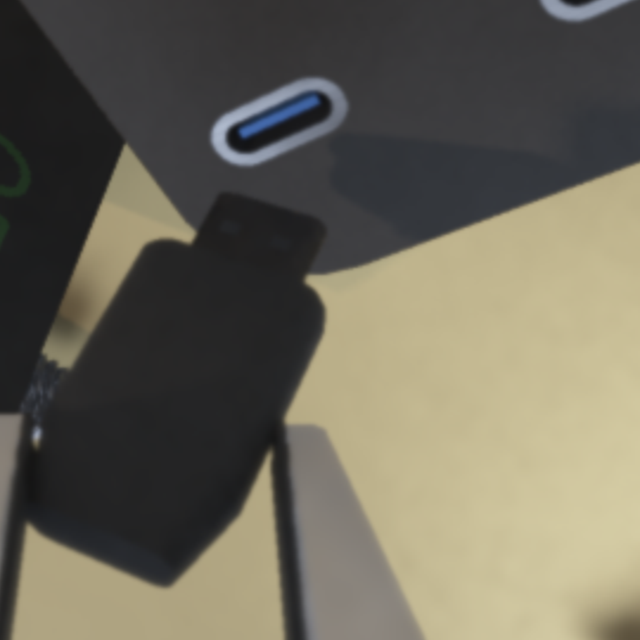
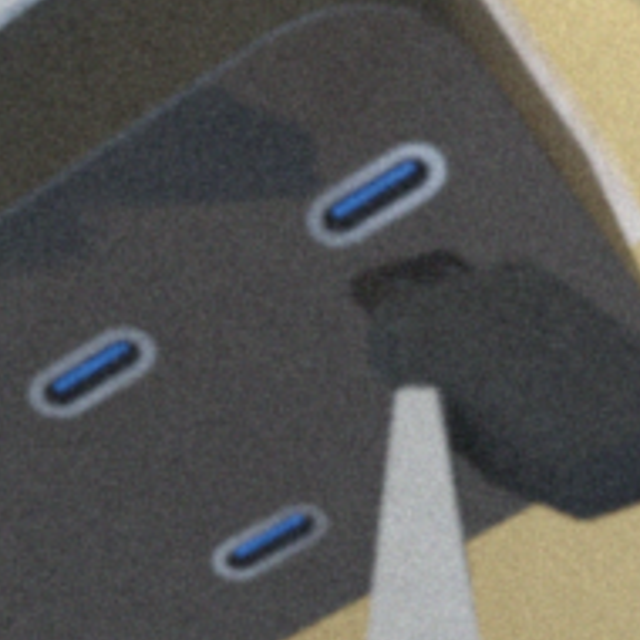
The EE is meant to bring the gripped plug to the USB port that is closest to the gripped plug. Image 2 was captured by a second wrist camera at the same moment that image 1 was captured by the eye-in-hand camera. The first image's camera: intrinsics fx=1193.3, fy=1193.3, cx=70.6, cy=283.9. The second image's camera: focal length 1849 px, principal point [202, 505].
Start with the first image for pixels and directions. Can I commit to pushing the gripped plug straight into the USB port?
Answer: Not yet. Swing the gripped plug's rear end 17° right and 12° closer to the camera, pivoting on its tip. Twist it 34° counterclockwise, as seen from its rear end. Move the gripped plug 0.9 mm closer to the camera. Then guide it straight in.
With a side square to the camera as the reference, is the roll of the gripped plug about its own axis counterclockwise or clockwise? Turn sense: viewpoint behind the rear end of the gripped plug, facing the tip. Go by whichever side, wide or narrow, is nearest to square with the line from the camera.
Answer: Counterclockwise
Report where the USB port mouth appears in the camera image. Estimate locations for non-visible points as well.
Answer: [278, 122]
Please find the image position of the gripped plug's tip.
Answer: [272, 213]
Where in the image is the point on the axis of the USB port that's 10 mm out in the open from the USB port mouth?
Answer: [270, 201]
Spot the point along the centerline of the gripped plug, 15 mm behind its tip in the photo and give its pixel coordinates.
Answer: [186, 376]
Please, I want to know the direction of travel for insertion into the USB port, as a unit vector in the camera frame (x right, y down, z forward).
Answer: [0.18, -0.65, 0.73]
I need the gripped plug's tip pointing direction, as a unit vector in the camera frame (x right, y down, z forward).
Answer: [0.46, -0.73, 0.51]
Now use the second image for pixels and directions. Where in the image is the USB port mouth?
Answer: [375, 195]
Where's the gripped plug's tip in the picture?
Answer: [401, 274]
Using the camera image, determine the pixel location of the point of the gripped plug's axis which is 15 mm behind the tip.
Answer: [520, 370]
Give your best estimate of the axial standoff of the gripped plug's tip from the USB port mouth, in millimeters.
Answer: 10.3
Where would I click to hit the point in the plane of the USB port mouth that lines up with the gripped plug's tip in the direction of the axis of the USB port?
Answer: [373, 186]
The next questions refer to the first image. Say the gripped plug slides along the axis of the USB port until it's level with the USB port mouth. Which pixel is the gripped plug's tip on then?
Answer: [280, 132]
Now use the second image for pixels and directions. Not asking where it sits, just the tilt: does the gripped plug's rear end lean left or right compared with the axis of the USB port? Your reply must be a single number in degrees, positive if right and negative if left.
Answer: +20
